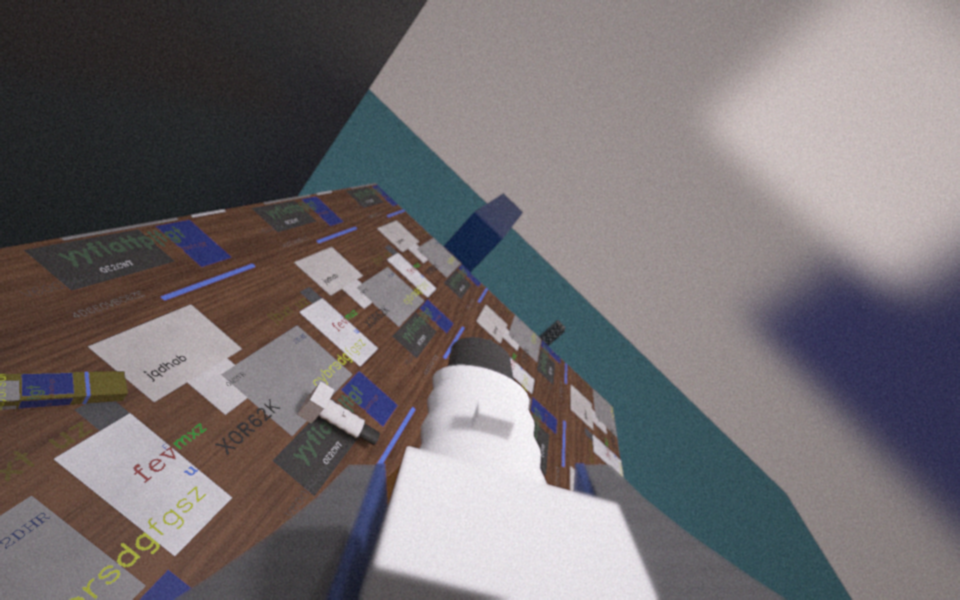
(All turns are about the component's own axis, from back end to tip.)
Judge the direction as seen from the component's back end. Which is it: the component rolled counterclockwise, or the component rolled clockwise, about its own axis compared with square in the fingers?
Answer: Clockwise

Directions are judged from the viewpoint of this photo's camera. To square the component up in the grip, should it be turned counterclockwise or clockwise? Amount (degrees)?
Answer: Counterclockwise, 18°
